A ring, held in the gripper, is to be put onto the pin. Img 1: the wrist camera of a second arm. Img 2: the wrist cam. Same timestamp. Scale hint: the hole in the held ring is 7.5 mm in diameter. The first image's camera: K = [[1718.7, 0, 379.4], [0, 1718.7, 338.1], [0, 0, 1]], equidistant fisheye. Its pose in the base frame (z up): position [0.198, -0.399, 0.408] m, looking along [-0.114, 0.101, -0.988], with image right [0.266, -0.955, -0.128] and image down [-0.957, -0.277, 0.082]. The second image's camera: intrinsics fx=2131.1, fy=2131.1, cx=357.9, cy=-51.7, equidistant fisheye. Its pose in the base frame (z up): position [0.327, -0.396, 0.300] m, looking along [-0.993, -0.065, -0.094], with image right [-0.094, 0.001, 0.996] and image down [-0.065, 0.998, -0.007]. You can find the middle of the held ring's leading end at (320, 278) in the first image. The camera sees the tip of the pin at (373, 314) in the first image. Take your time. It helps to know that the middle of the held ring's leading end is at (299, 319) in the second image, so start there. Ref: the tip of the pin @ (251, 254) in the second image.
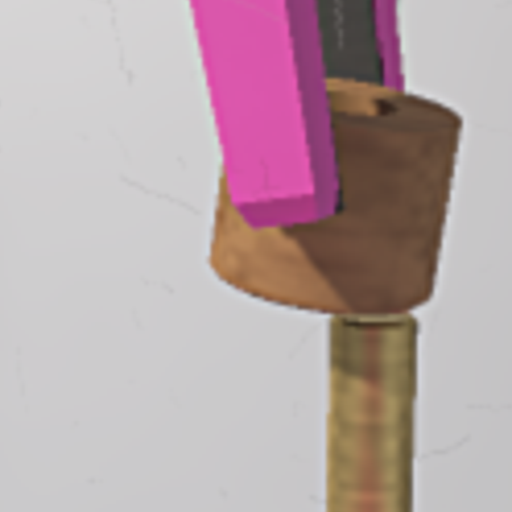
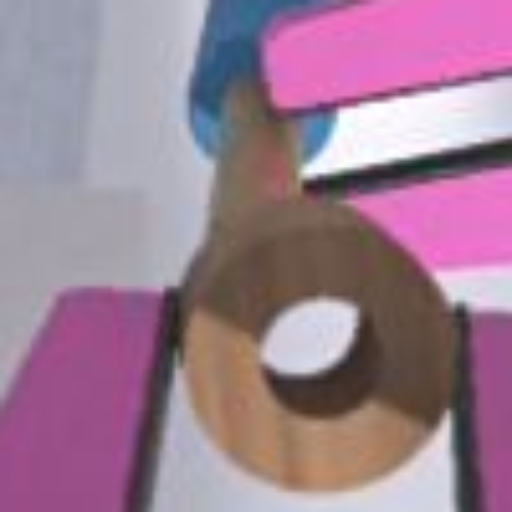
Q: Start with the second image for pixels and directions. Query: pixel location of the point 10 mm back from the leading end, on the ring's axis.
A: (316, 349)
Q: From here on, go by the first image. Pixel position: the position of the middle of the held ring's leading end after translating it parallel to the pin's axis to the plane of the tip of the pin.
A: (320, 319)
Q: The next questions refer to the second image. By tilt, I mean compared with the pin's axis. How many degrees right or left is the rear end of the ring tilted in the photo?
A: 6° right.
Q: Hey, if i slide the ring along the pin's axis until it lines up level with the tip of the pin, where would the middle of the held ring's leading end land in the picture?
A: (299, 304)
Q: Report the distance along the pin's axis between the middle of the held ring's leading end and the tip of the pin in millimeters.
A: 3 mm
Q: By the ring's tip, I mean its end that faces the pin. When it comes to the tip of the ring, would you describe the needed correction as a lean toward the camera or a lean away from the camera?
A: Toward
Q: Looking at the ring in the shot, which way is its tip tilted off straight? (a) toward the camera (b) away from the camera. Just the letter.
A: b
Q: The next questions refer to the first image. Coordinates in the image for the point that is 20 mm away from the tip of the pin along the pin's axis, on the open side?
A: (381, 50)
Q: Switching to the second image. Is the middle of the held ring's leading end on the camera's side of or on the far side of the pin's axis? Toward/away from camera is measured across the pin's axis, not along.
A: far side
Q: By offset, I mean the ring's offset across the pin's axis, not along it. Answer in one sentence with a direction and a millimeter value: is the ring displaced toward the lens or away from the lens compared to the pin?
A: It is displaced 3 mm away from the lens.
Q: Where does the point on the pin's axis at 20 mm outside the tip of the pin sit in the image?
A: (243, 356)
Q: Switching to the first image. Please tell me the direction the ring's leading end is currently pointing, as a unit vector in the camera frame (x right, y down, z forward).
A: [-0.15, 0.93, 0.32]
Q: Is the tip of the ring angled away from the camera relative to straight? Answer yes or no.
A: yes
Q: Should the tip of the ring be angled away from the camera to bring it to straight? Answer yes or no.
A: no
